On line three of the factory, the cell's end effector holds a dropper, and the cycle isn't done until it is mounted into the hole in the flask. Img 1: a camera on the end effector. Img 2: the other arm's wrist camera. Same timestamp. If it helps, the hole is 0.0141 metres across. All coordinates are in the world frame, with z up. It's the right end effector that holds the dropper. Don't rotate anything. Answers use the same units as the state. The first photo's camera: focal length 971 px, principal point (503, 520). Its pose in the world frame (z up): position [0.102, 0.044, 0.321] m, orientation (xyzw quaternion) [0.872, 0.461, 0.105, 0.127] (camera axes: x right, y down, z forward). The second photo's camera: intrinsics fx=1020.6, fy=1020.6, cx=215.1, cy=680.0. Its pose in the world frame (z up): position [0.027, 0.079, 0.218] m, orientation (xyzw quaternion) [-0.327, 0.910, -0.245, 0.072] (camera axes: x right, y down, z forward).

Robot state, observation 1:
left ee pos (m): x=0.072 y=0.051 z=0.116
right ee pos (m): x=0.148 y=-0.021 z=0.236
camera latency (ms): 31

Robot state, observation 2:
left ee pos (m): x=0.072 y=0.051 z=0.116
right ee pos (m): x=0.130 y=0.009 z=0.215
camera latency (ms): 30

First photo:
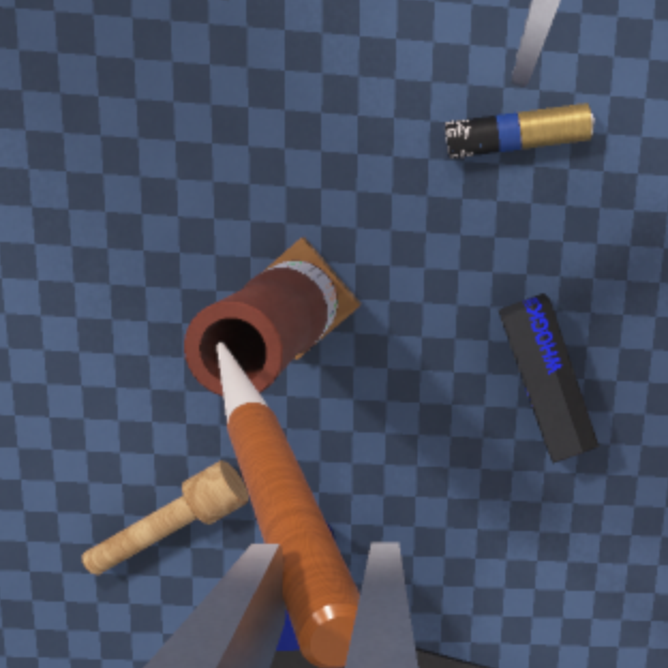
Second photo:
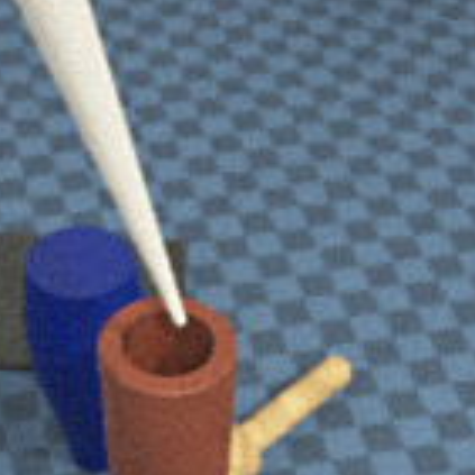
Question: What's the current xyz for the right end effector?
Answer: x=0.130 y=0.009 z=0.215
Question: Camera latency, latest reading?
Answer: 30 ms
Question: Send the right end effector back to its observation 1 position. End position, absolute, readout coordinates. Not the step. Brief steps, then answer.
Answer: Now at x=0.130 y=0.009 z=0.215
Move by x=0.018 y=-0.030 z=0.021
x: 0.130 + 0.018 = 0.148
y: 0.009 - 0.030 = -0.021
z: 0.215 + 0.021 = 0.236
Final answer: x=0.148 y=-0.021 z=0.236
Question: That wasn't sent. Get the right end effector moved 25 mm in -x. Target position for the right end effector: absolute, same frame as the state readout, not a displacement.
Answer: x=0.105 y=0.009 z=0.215
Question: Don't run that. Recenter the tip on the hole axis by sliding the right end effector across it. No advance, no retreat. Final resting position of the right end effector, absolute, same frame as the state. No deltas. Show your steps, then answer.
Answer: Now at x=0.130 y=0.009 z=0.215
Move by x=0.002 y=0.000 z=0.000
x: 0.130 + 0.002 = 0.132
y: 0.009 + 0.000 = 0.009
z: 0.215 + 0.000 = 0.215
Final answer: x=0.132 y=0.009 z=0.215
